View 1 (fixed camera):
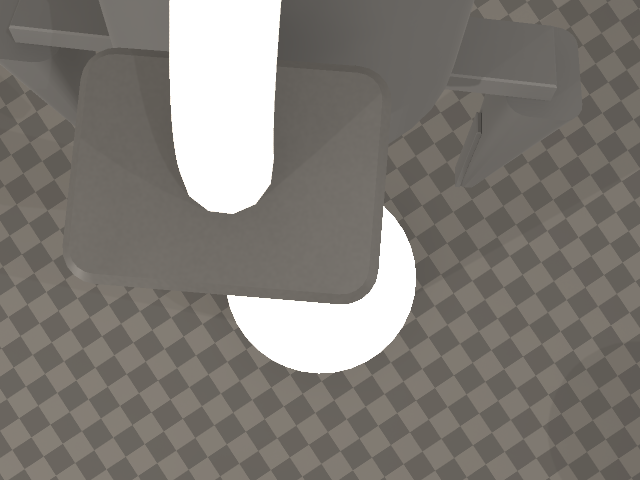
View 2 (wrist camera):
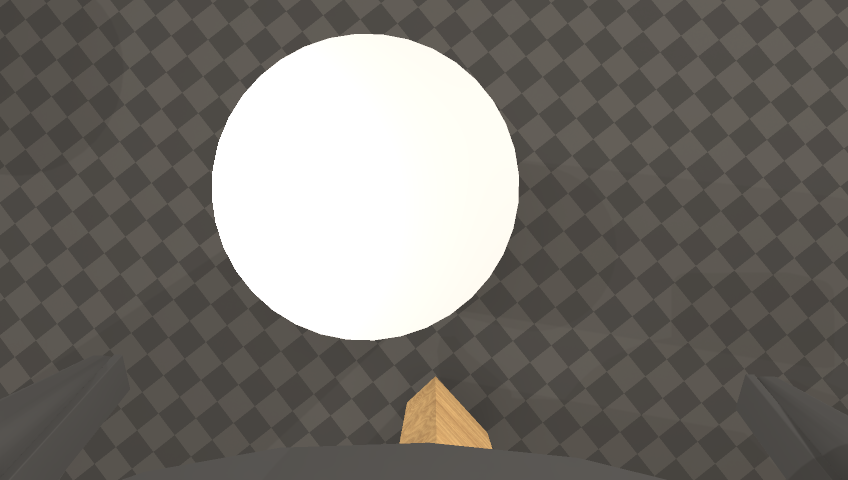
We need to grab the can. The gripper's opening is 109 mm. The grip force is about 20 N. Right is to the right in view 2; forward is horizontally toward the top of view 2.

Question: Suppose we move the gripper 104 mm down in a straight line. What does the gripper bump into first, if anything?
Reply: The can
